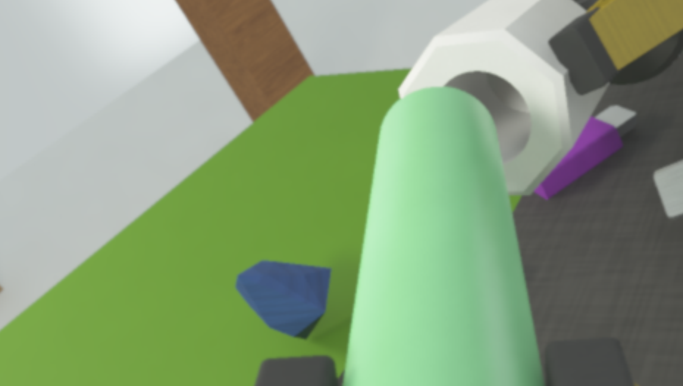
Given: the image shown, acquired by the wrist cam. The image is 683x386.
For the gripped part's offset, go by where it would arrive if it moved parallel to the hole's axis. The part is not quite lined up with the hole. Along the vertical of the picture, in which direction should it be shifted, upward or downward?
Downward
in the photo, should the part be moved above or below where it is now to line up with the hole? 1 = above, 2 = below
2
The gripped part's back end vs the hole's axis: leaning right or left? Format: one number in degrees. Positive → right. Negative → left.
21
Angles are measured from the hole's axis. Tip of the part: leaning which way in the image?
Left
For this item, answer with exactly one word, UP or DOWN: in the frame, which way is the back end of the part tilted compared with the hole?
DOWN
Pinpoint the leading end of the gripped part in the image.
[438, 141]
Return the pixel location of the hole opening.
[481, 120]
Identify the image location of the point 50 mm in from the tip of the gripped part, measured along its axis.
[440, 248]
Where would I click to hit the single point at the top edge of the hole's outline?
[482, 70]
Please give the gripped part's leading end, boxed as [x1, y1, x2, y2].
[379, 86, 496, 193]
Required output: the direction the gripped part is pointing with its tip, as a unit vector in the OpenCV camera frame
[-0.01, -0.43, 0.90]
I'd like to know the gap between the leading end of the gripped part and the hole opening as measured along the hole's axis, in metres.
0.0326 m
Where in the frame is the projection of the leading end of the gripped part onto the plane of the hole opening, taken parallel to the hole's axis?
[479, 100]
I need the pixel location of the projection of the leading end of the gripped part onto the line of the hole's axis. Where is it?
[441, 163]
